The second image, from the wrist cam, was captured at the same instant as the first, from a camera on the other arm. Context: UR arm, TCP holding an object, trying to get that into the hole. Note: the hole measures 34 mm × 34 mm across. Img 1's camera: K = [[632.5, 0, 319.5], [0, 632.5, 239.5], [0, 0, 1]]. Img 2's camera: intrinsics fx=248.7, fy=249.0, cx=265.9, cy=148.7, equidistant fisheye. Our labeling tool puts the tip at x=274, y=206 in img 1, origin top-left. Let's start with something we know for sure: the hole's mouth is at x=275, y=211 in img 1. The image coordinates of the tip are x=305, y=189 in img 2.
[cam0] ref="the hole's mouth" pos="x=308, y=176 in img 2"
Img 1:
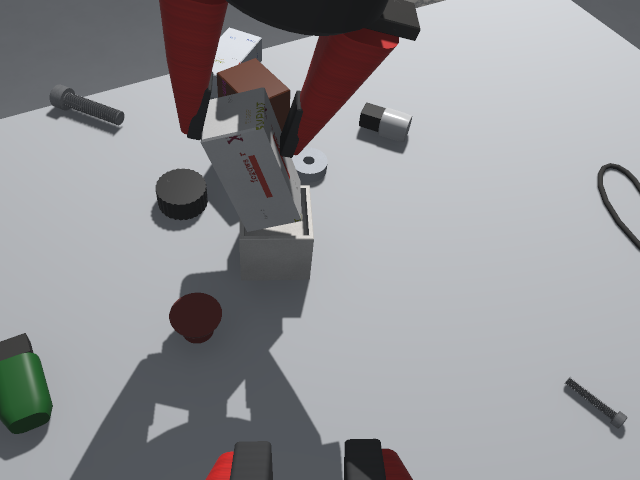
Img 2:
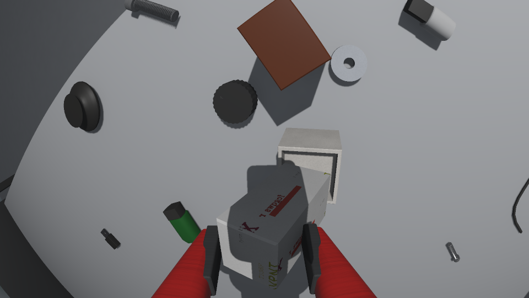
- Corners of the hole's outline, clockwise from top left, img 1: x=244, y=187, x=305, y=188, x=309, y=235, x=243, y=235
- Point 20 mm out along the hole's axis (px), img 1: x=276, y=185
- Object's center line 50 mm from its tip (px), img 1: x=243, y=136
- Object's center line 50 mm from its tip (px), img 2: x=263, y=237
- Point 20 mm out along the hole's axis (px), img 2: x=306, y=194
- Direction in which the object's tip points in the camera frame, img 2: [0.51, -0.32, 0.80]
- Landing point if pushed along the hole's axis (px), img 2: x=306, y=182
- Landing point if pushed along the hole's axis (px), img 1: x=274, y=216
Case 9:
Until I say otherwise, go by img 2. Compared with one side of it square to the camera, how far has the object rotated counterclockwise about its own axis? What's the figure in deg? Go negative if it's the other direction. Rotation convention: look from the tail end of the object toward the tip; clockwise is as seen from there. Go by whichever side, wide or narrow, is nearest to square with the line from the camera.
29.7
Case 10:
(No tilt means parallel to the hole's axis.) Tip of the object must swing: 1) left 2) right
1
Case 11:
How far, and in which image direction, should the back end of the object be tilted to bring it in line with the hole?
18.0° to the right
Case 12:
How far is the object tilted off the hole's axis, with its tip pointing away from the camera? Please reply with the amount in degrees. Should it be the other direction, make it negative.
0.5
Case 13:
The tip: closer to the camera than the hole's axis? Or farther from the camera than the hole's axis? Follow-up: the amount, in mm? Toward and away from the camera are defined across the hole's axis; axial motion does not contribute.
Farther, 4.1 mm
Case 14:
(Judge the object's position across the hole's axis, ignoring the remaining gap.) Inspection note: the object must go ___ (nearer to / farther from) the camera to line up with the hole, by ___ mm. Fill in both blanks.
Nearer to, 4.1 mm
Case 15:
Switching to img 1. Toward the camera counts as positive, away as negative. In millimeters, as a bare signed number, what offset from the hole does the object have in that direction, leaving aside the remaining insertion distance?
4.0
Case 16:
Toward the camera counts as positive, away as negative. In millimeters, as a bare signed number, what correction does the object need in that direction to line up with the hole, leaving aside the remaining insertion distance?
-4.0
